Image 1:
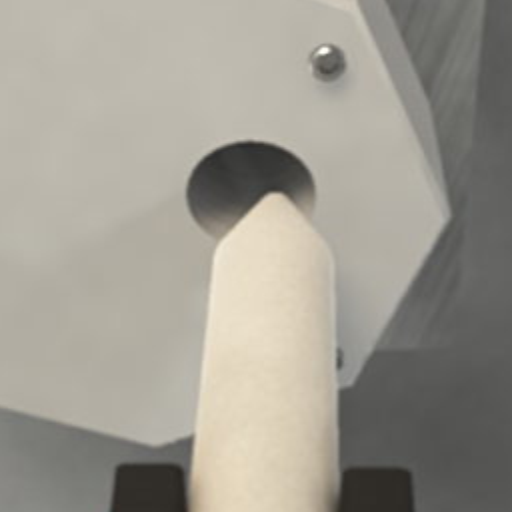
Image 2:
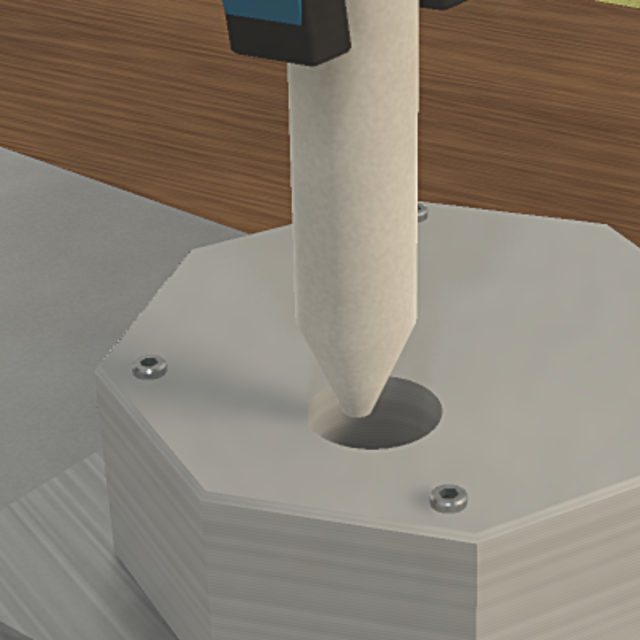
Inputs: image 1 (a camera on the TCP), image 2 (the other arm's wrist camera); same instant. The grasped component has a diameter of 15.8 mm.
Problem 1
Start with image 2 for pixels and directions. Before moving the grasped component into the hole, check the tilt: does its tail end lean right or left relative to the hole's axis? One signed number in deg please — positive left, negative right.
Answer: -1
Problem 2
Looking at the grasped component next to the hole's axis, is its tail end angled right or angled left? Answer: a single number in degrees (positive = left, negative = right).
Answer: -1
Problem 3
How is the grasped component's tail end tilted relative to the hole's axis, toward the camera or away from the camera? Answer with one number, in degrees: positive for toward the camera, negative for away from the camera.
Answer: -1
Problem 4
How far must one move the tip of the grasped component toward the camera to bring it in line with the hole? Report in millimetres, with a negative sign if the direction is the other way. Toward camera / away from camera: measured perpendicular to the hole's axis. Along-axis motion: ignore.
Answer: -2.7
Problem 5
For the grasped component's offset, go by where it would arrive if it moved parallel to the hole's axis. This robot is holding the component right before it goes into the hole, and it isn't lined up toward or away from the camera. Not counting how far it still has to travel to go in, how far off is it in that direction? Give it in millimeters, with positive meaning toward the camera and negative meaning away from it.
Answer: +2.7 mm
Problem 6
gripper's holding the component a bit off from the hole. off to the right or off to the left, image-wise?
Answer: to the left
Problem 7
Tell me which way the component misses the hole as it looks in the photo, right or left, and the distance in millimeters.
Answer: Left, 2.3 millimeters
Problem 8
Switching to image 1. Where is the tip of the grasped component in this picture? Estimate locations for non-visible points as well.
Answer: (276, 204)
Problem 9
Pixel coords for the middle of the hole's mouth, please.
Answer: (251, 196)
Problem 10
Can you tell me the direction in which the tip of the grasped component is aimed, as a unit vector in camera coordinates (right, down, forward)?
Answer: [0.05, -0.65, 0.75]
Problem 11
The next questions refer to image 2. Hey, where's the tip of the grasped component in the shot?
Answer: (357, 409)
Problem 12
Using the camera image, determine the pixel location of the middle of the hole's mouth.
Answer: (374, 411)
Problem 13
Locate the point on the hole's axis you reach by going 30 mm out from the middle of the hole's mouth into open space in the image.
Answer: (369, 214)
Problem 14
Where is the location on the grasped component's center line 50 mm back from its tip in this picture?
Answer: (352, 58)
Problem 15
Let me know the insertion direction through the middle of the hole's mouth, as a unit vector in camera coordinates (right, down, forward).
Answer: [-0.02, 0.84, 0.54]
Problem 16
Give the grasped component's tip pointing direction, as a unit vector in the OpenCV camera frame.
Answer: [-0.03, 0.85, 0.52]
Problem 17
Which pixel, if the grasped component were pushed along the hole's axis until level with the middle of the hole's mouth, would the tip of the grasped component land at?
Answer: (357, 422)
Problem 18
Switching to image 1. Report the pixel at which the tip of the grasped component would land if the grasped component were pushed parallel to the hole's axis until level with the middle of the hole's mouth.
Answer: (276, 195)
